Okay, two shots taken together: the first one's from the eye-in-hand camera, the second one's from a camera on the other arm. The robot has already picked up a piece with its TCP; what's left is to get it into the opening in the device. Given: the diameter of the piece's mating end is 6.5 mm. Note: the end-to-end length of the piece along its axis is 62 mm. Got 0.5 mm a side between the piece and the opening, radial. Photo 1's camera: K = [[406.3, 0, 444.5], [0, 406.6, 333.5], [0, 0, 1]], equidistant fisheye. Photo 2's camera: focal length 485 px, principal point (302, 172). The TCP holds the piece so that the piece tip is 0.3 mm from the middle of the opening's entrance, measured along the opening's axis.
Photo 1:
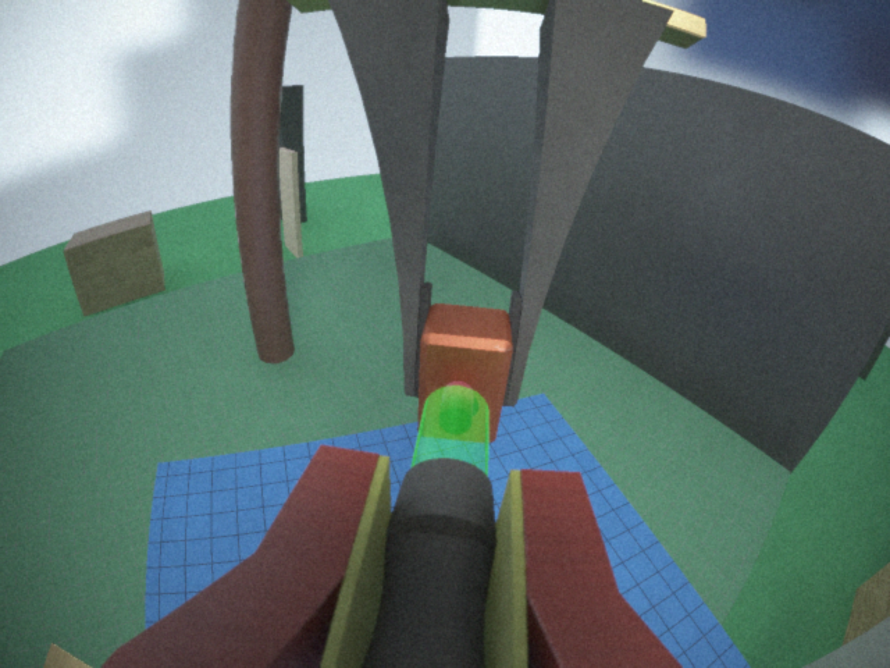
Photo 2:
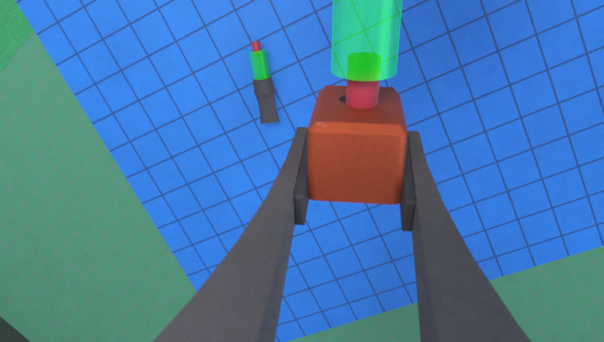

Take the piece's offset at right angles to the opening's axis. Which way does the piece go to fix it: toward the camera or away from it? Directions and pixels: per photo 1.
Away from the camera, 3.8 mm.
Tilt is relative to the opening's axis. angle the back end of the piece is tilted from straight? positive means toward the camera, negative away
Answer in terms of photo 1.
+2°
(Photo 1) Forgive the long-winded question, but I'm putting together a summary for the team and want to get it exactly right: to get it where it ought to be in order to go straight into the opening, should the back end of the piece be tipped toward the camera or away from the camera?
Away
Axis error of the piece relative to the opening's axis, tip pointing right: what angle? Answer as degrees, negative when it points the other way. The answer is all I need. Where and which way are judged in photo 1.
0
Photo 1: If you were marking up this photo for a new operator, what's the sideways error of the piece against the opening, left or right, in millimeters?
Left, 1.1 mm
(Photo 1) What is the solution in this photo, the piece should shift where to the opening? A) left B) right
B
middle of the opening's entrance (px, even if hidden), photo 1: (462, 406)
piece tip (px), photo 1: (458, 393)
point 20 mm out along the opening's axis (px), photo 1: (456, 475)
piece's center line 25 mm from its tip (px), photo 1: (448, 479)
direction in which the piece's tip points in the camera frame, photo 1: [0.09, -0.45, 0.89]
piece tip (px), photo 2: (361, 103)
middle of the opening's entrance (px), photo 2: (356, 99)
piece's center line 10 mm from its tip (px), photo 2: (364, 54)
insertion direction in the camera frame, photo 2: [0.00, 0.90, 0.43]
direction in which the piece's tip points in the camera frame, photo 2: [0.00, 0.88, 0.47]
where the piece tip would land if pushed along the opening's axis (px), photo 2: (361, 104)
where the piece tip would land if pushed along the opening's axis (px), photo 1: (458, 392)
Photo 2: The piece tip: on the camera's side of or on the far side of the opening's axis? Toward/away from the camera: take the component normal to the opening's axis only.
camera's side
